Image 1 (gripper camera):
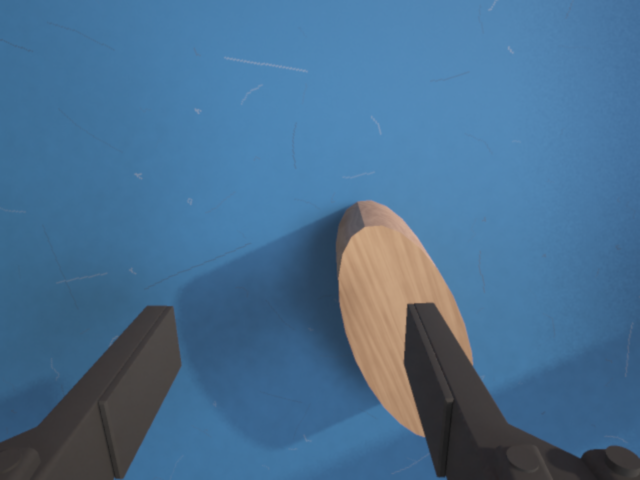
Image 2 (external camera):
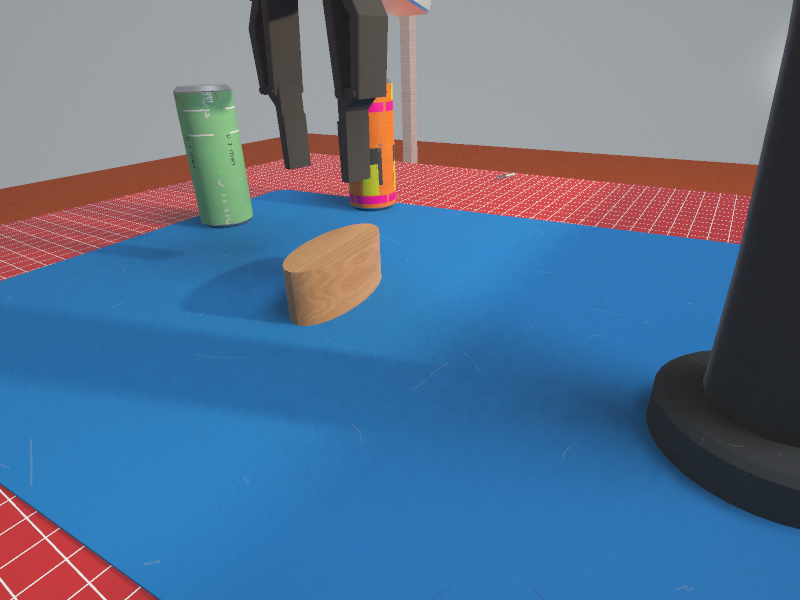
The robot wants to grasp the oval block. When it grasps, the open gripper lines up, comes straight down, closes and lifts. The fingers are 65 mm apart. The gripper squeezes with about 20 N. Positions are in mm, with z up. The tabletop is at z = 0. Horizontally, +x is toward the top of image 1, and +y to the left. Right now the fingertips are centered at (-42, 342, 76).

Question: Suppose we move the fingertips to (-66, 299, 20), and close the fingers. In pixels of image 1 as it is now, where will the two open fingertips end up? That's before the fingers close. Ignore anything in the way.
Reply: (325, 315) and (478, 313)

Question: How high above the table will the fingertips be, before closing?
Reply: 20 mm

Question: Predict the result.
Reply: It's held firmly, and lifts cleanly.

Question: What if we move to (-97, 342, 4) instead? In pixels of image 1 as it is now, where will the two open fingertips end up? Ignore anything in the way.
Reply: (237, 353) and (370, 351)

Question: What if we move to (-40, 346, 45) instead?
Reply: (193, 282) and (376, 280)
